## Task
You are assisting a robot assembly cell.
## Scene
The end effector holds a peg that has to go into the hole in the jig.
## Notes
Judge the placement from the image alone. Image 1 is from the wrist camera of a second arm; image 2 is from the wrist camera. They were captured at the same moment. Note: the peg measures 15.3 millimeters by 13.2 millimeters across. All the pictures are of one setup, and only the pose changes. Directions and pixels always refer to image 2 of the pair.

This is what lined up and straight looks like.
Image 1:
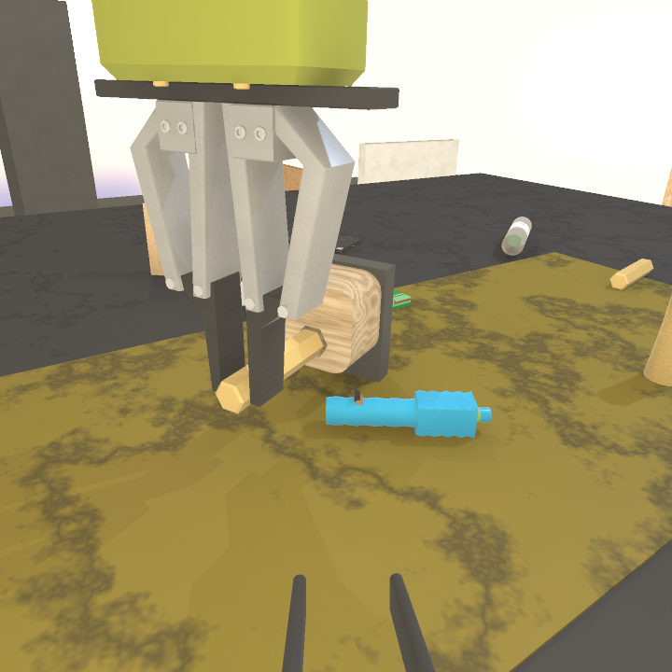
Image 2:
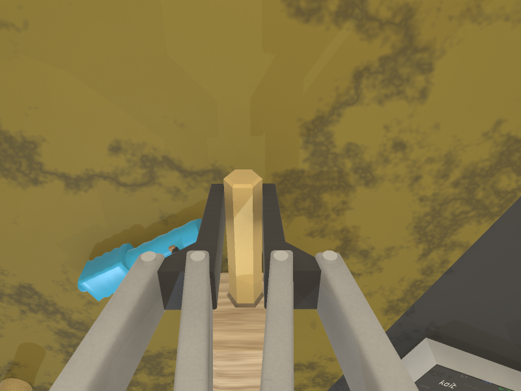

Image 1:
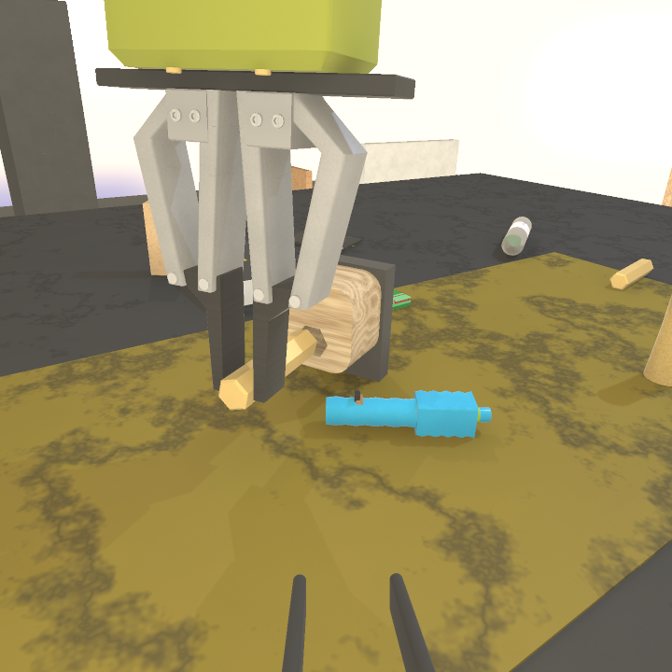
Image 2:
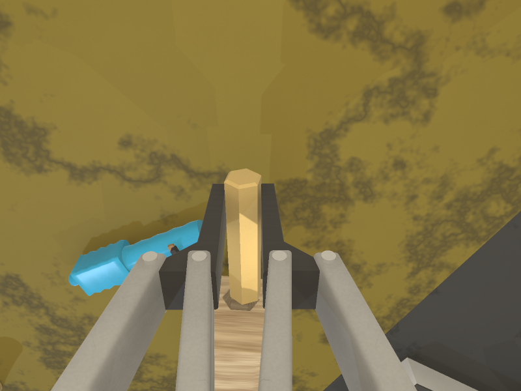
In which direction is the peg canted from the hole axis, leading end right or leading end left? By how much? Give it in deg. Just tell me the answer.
5 degrees right
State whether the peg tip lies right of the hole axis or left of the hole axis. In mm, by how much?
2.1 mm right
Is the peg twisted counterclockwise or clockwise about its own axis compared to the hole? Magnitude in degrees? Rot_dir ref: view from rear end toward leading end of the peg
19 degrees counterclockwise
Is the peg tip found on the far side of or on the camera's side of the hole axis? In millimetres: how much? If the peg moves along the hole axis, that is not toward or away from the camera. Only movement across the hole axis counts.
0.5 mm to the camera's side
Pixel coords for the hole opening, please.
(240, 297)
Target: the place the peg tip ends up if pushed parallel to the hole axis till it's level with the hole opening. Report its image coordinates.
(245, 298)
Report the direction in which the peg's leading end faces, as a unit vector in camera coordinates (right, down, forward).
[0.00, 0.83, 0.56]
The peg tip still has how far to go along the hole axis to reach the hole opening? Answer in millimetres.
3.1 mm

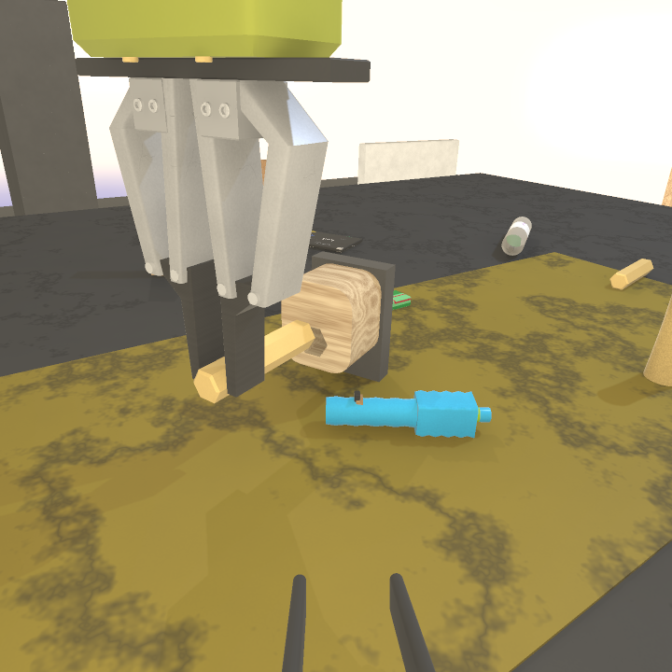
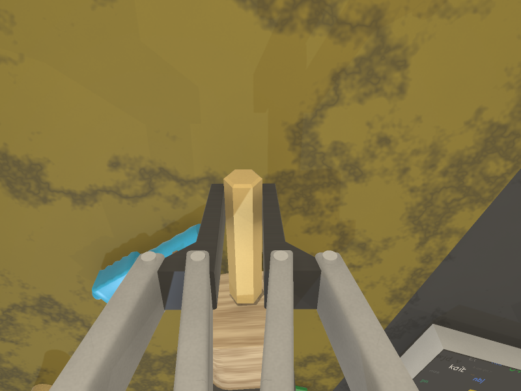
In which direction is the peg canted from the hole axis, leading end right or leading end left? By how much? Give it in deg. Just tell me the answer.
5 degrees left
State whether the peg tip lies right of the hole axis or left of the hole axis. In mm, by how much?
0.9 mm left
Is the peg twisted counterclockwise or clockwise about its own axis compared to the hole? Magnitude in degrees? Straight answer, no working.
0 degrees
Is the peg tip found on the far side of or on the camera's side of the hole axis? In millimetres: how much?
7.4 mm to the camera's side
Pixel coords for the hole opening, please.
(247, 292)
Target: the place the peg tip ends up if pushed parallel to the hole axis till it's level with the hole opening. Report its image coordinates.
(247, 304)
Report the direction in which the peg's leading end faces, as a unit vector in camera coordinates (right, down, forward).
[0.00, 0.83, 0.56]
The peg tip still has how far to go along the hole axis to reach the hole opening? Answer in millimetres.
7.2 mm

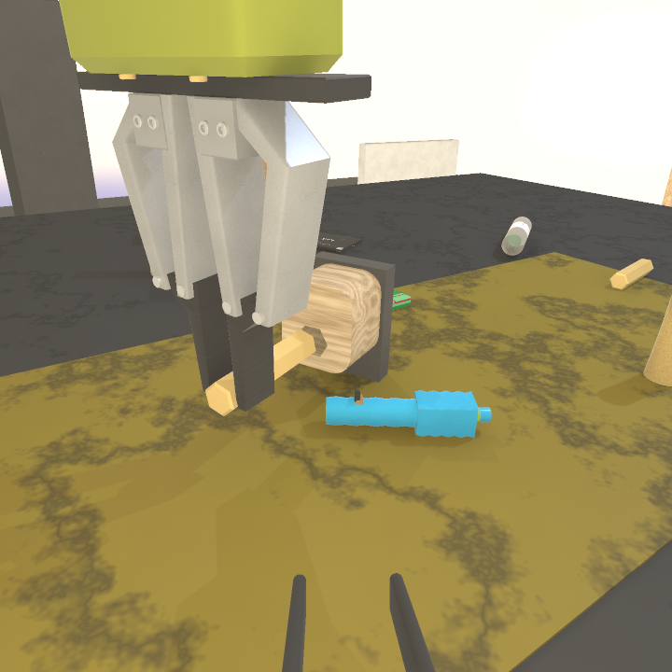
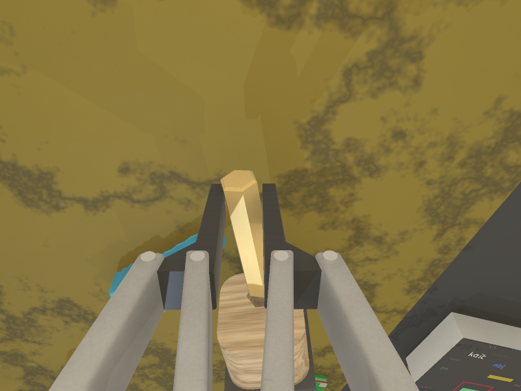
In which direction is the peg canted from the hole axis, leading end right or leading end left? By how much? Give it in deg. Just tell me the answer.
1 degree right
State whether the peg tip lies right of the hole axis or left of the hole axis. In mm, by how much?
0.6 mm left
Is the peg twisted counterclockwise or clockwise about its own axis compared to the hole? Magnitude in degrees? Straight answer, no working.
17 degrees clockwise
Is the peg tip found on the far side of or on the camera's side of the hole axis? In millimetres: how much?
2.3 mm to the camera's side
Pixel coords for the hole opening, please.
(264, 293)
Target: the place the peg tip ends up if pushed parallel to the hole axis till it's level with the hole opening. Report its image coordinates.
(263, 296)
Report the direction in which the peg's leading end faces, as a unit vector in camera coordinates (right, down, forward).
[0.14, 0.78, 0.61]
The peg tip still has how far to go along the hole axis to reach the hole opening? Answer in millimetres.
7.4 mm

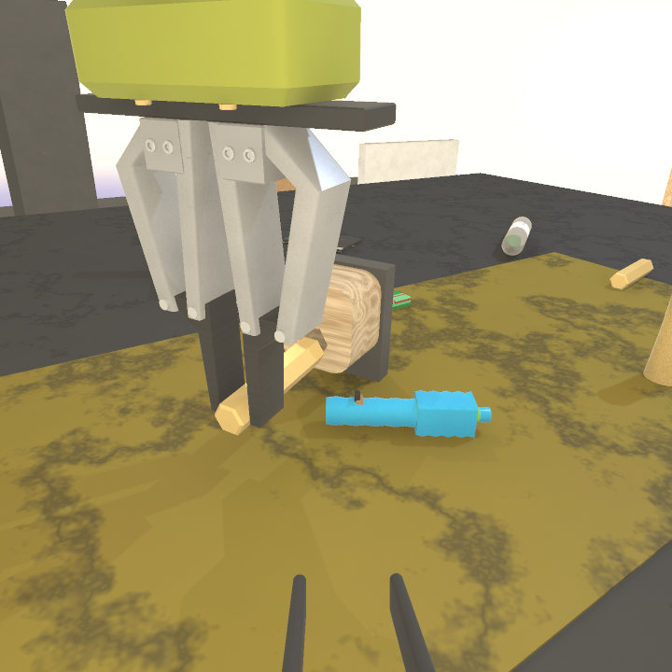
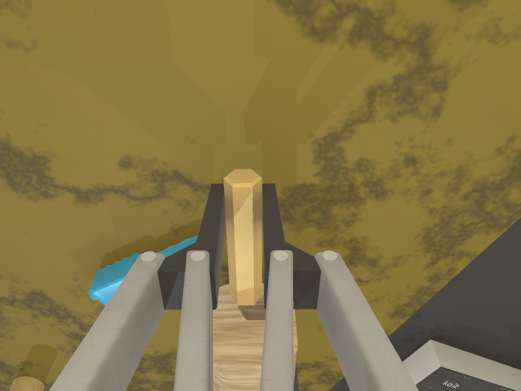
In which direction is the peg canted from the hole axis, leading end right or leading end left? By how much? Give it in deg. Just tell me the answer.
0 degrees
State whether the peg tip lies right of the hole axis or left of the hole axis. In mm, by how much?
4.7 mm left
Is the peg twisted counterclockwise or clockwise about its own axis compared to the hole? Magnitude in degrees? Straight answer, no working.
0 degrees
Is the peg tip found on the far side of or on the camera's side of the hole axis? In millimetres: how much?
0.3 mm to the far side
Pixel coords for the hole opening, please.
(256, 306)
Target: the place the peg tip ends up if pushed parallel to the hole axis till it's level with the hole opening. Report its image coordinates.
(246, 306)
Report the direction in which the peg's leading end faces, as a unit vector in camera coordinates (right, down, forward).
[0.00, 0.85, 0.53]
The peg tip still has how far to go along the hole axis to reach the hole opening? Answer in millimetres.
7.2 mm

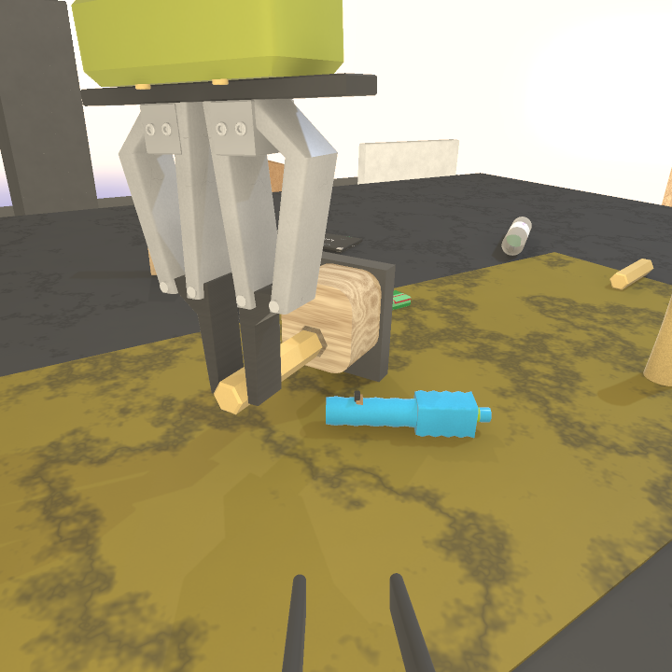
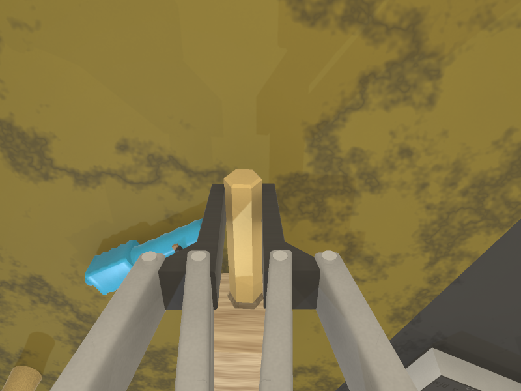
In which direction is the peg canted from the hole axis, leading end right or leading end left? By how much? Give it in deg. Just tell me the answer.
0 degrees
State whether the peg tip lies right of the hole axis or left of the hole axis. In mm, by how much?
0.0 mm
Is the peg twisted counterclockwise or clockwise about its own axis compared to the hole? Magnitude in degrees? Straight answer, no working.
0 degrees
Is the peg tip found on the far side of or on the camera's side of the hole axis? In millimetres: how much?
0.2 mm to the far side
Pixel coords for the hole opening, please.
(245, 295)
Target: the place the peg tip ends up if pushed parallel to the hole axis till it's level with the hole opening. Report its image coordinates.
(245, 295)
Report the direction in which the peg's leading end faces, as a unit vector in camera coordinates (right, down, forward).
[0.00, 0.83, 0.56]
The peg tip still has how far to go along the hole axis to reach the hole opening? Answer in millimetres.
1.3 mm
